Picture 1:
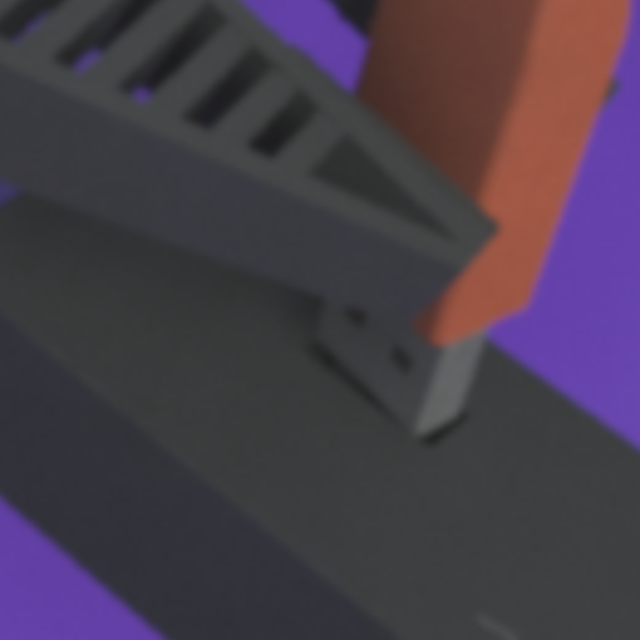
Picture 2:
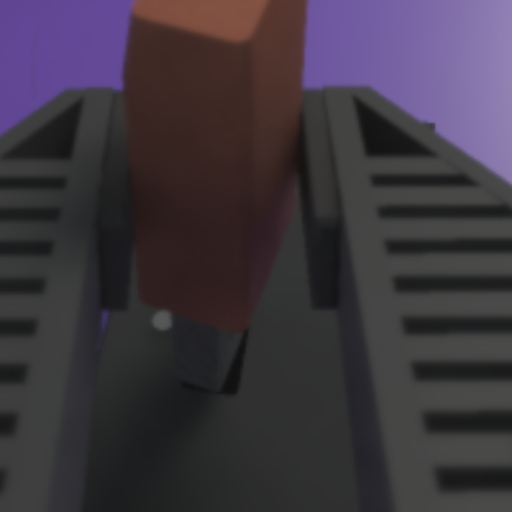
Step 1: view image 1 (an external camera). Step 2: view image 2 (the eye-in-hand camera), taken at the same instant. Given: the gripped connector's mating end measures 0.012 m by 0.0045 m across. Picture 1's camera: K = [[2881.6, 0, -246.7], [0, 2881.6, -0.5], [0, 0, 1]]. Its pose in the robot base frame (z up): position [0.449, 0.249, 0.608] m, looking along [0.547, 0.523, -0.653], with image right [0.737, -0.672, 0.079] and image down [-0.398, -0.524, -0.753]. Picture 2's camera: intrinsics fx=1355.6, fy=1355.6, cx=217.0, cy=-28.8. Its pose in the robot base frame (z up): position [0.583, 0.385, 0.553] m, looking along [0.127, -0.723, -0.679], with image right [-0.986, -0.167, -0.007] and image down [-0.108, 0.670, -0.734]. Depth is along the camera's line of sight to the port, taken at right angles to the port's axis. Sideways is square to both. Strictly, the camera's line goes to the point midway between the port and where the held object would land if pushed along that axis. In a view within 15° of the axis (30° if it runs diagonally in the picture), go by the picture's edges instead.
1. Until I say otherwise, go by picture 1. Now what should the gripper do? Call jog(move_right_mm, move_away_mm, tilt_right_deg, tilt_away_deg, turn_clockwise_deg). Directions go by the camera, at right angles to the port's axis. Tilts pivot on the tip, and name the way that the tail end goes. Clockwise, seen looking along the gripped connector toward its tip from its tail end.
jog(0.2, -0.2, 0, 0, -11)
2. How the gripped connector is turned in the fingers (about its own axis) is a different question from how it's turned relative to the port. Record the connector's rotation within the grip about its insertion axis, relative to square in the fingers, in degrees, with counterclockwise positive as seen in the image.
-20°
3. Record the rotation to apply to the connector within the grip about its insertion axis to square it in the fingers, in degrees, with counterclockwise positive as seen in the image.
+20°
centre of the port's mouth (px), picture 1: (385, 382)
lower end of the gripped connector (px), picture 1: (384, 375)
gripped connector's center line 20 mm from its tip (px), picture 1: (443, 192)
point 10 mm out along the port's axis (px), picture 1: (414, 293)
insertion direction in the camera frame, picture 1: [-0.08, 0.75, 0.65]
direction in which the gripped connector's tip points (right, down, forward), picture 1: [-0.07, 0.75, 0.65]
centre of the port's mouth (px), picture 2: (220, 331)
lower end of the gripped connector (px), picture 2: (219, 330)
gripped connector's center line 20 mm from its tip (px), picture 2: (218, 196)
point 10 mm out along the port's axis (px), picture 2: (220, 267)
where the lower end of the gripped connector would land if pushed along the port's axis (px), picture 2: (219, 333)
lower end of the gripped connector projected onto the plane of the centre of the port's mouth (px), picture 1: (383, 379)
